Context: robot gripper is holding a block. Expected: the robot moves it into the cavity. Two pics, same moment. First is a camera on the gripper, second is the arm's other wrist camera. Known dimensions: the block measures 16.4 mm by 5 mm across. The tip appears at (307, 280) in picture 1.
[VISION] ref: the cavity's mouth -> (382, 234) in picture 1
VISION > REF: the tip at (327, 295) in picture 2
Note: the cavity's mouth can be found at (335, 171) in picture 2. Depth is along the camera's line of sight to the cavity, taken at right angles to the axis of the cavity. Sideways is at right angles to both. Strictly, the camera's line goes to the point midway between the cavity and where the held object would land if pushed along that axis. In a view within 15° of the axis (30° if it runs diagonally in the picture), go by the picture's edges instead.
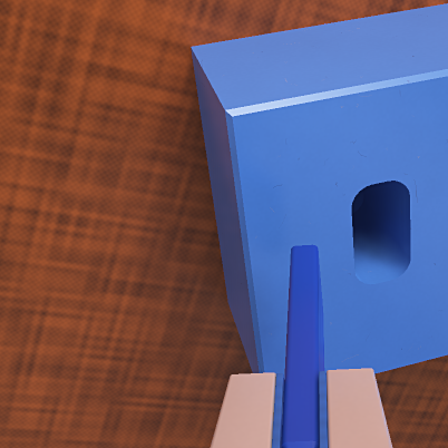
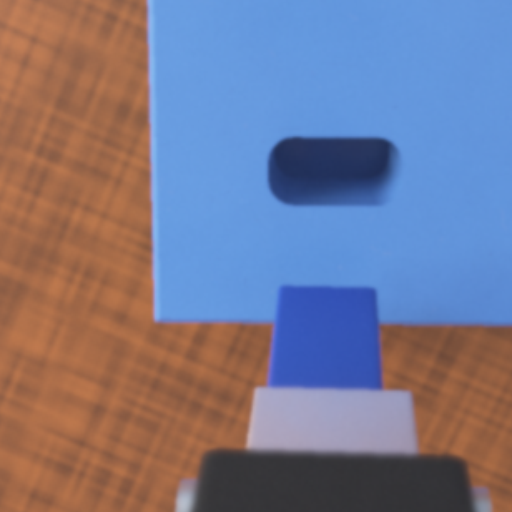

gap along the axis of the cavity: 11.2 mm
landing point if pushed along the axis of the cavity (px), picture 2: (326, 276)

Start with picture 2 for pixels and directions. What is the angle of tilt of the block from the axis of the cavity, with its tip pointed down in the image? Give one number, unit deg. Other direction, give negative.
-17

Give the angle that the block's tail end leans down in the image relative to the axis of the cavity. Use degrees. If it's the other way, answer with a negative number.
17
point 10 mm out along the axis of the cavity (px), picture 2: (336, 182)
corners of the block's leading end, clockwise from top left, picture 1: (296, 247), (312, 246), (318, 311), (302, 312)
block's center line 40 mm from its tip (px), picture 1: (305, 443)
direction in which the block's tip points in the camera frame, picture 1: [0.04, -0.45, 0.89]
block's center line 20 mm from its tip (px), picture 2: (325, 373)
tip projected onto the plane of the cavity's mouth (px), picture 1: (291, 248)

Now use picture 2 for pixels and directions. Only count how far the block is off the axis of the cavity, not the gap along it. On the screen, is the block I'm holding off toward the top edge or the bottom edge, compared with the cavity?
bottom

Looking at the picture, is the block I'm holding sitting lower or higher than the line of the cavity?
lower
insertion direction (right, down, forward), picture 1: [-0.26, -0.43, 0.86]
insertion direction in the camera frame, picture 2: [0.01, -0.16, 0.99]
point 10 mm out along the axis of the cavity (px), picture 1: (401, 260)
